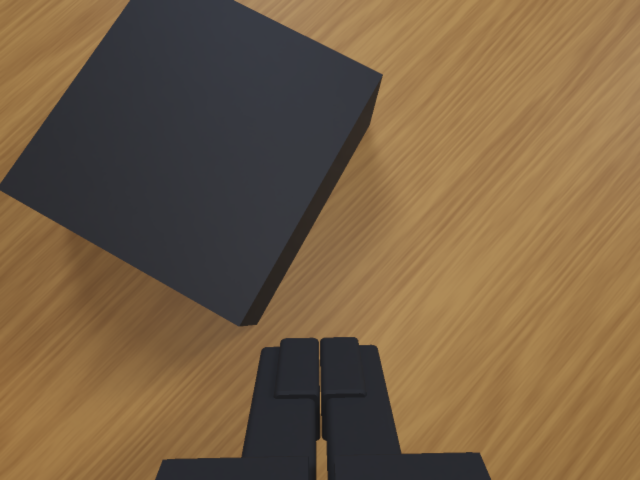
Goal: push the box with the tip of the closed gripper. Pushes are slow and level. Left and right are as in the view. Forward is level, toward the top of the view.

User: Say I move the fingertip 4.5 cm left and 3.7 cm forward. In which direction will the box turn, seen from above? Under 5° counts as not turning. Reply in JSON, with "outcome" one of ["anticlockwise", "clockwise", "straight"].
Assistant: {"outcome": "clockwise"}
